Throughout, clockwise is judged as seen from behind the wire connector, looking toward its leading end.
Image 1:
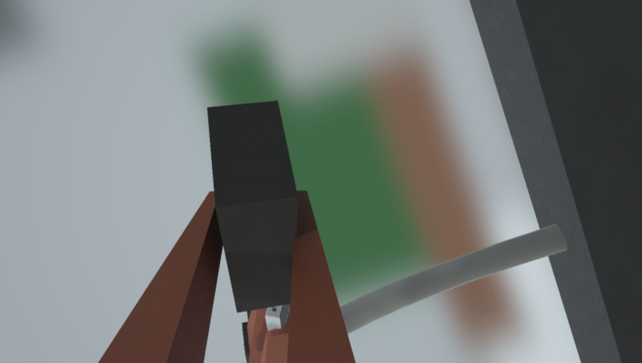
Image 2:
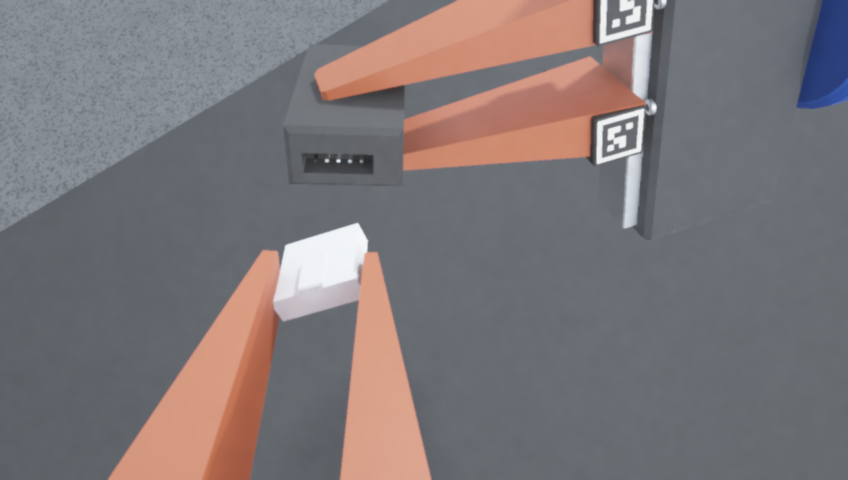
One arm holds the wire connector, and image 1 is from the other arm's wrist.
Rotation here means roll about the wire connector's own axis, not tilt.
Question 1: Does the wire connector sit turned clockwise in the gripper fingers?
No
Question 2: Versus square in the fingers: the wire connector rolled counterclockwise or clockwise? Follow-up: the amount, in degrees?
Counterclockwise, 22°
